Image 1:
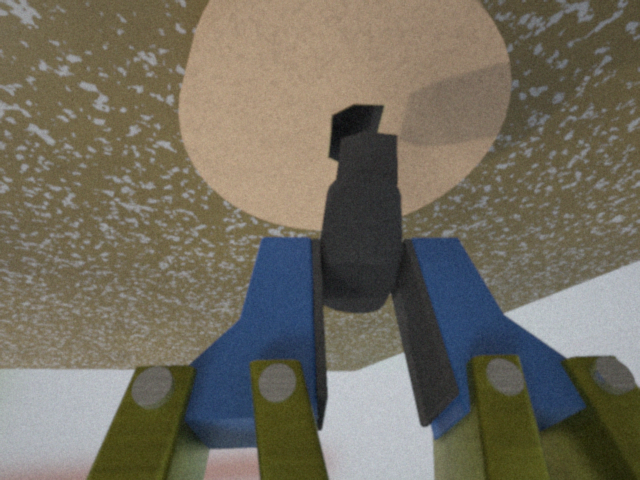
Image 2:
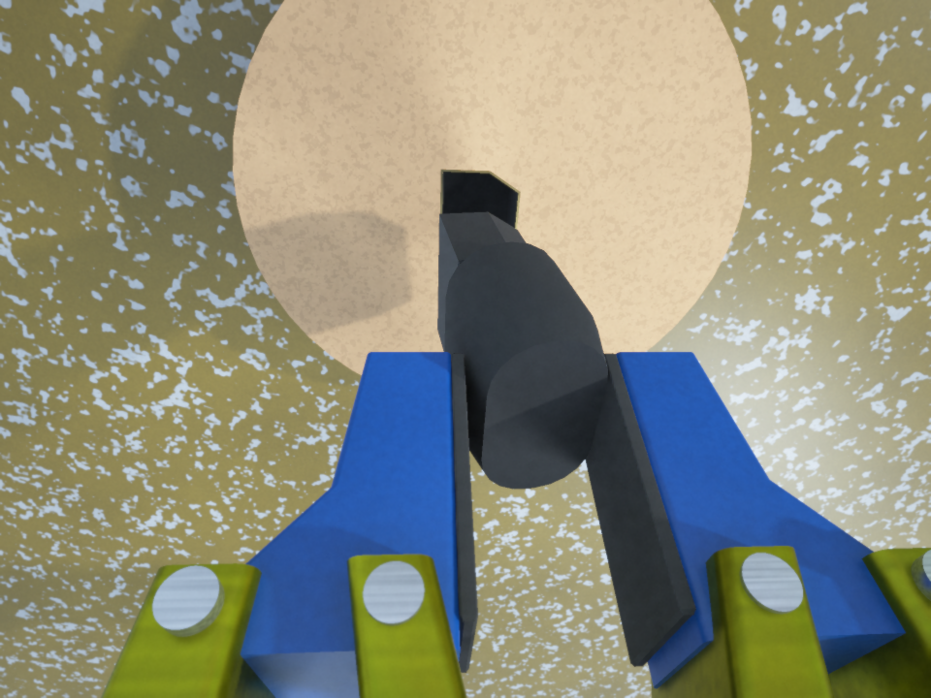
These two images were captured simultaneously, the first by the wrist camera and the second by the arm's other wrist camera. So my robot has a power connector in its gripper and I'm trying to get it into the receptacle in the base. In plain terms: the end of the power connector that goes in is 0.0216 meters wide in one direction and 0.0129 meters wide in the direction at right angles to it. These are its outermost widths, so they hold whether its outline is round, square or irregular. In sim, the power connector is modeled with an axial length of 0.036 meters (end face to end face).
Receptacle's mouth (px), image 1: [353, 137]
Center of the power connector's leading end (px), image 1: [362, 164]
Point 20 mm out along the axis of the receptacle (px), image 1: [362, 192]
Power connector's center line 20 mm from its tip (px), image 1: [358, 225]
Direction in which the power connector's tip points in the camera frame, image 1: [0.12, -0.82, 0.57]
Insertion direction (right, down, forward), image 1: [-0.06, -0.85, 0.53]
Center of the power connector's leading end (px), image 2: [475, 272]
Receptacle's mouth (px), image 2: [478, 232]
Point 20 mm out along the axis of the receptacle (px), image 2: [483, 283]
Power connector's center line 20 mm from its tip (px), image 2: [506, 341]
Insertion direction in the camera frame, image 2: [-0.02, -0.55, 0.83]
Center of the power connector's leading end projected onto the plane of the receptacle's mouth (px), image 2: [473, 243]
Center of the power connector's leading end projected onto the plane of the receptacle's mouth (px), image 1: [357, 132]

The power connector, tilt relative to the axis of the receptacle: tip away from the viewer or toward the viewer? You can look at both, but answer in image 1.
Away

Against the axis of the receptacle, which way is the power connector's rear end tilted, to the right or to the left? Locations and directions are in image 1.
Left

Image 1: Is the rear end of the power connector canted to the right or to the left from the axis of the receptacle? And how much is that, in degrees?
10° left

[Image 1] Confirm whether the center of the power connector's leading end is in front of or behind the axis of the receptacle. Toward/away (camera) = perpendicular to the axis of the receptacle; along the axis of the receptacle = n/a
In front

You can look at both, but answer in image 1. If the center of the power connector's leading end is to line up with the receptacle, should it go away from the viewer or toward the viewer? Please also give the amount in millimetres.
1.8 mm away

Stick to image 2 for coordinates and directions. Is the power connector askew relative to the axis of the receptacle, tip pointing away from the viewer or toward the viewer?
Toward

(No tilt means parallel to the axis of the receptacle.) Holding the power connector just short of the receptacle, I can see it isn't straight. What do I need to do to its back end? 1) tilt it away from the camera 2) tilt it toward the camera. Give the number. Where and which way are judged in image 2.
2
